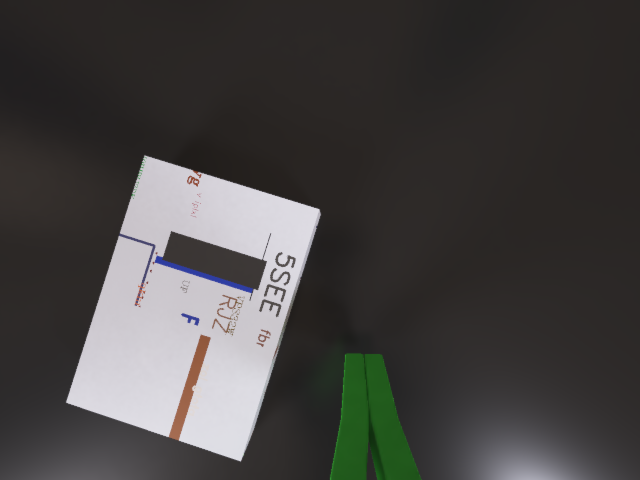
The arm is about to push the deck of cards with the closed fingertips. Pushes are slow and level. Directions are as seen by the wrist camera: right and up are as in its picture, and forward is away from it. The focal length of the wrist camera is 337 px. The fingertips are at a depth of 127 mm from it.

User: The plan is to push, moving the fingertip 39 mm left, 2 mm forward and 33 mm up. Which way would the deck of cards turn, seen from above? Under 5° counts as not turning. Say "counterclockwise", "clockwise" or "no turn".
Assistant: counterclockwise
